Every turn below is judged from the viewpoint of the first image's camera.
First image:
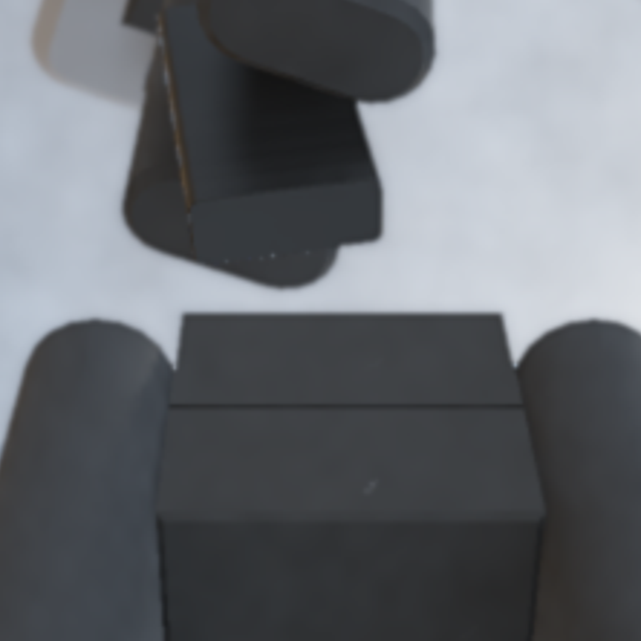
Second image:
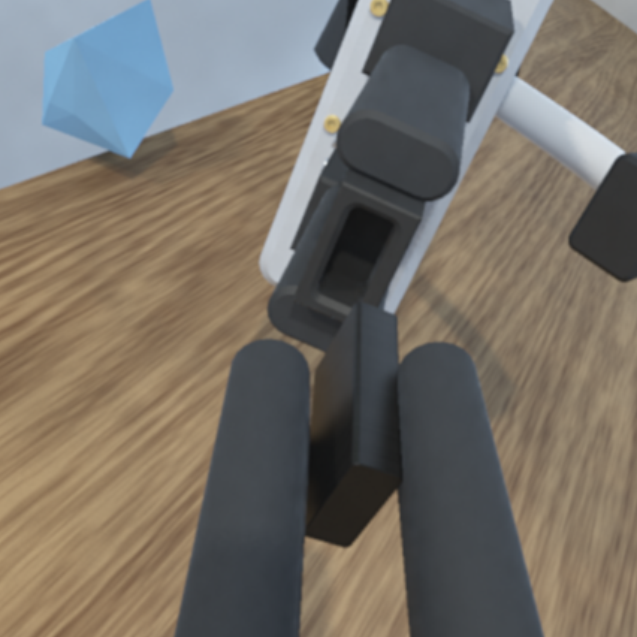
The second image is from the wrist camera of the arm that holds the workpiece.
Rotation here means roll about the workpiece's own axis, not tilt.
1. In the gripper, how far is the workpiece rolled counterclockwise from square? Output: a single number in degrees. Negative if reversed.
23.4
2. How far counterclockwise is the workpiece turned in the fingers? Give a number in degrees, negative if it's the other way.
23.4
